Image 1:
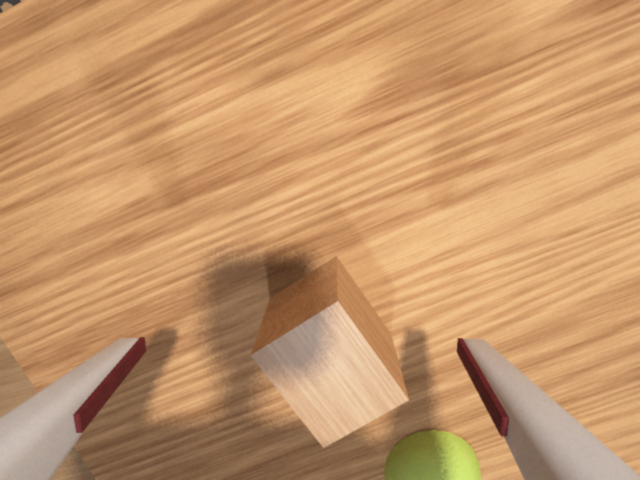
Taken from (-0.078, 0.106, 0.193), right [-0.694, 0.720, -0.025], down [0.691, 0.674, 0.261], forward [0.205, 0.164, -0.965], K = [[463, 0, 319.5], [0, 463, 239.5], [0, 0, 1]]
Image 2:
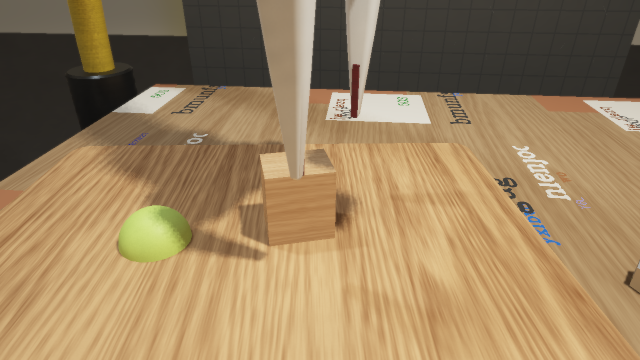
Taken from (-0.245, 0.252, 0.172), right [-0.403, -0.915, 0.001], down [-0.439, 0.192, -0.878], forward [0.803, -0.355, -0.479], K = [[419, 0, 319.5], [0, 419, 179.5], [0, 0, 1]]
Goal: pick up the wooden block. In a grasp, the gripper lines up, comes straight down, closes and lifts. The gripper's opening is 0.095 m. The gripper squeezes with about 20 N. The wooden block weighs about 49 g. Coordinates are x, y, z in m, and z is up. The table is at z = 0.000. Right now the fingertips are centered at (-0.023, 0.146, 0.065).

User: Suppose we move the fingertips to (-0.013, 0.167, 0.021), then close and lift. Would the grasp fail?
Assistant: No

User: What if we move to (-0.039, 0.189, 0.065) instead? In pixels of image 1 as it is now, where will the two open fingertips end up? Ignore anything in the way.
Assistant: (284, 397) and (589, 398)

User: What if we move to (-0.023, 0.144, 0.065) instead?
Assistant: (141, 340) and (453, 341)

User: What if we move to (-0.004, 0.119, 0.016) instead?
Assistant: (112, 273) and (345, 272)
